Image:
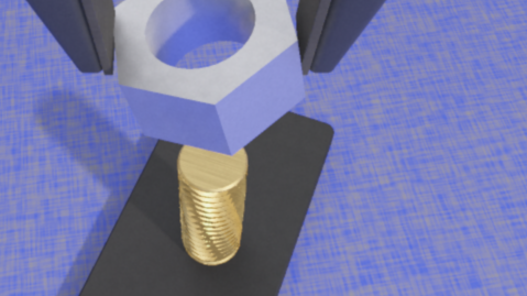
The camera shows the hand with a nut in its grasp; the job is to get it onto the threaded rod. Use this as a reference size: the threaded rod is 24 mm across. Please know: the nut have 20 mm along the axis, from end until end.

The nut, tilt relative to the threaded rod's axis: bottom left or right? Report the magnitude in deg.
Right, 12 degrees

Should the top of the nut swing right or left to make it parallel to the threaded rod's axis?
Right

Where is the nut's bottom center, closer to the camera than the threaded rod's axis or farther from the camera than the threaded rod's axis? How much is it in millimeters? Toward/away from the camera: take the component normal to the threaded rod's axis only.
Closer, 15 mm

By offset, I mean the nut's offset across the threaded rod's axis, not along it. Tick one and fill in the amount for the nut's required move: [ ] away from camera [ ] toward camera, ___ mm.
Away from camera, 15 mm

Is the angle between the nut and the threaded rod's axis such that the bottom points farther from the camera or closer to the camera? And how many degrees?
0 degrees

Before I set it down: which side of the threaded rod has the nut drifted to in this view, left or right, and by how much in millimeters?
Right, 1 millimeter

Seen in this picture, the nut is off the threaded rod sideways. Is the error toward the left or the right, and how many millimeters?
Toward the right, 1 mm

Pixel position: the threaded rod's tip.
(212, 160)

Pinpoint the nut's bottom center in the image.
(217, 80)

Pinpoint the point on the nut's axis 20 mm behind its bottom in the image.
(199, 25)

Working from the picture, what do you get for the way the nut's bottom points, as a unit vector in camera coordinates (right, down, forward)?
[0.21, 0.54, 0.82]

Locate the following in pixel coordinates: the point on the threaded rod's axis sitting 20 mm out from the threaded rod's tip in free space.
(213, 126)

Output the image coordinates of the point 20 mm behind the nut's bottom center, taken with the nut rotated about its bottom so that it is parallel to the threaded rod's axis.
(218, 24)

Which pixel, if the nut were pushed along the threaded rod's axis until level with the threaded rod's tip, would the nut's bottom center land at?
(214, 199)
